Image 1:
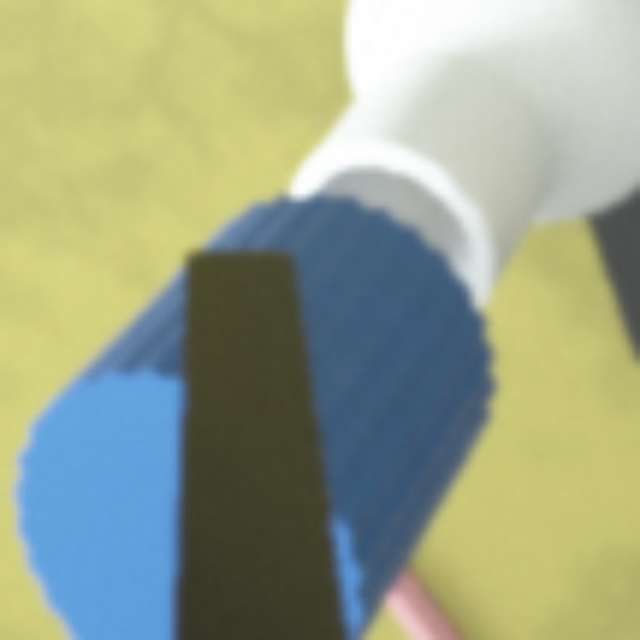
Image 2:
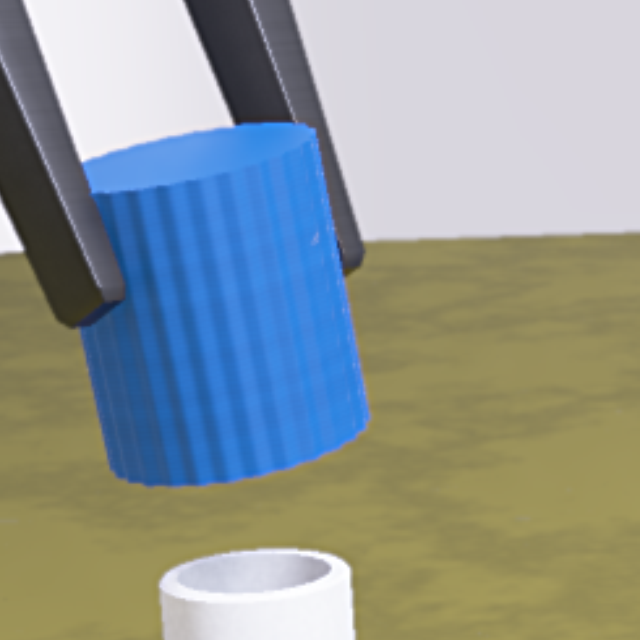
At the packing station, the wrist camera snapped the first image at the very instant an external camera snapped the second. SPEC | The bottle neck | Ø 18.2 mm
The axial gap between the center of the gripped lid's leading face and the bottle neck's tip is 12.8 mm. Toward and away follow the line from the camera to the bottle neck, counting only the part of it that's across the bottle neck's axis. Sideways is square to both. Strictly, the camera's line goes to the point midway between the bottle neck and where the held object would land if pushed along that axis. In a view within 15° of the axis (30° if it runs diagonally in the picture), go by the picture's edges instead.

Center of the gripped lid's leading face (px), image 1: (340, 342)
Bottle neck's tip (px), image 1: (389, 241)
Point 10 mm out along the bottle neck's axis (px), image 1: (341, 312)
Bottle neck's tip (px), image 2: (254, 572)
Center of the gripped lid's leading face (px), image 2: (239, 440)
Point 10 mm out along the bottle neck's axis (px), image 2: (247, 471)
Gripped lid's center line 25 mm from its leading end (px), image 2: (187, 187)
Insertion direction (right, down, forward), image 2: [0.07, 0.98, 0.18]
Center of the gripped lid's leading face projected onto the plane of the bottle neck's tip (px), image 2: (248, 570)
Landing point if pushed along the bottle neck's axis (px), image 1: (402, 250)
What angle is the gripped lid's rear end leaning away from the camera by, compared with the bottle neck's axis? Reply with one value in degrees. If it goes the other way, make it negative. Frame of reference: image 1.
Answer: -8
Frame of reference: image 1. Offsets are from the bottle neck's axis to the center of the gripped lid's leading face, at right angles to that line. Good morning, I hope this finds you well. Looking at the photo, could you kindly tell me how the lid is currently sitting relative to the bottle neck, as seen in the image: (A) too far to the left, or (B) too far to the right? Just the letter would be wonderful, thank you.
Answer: B
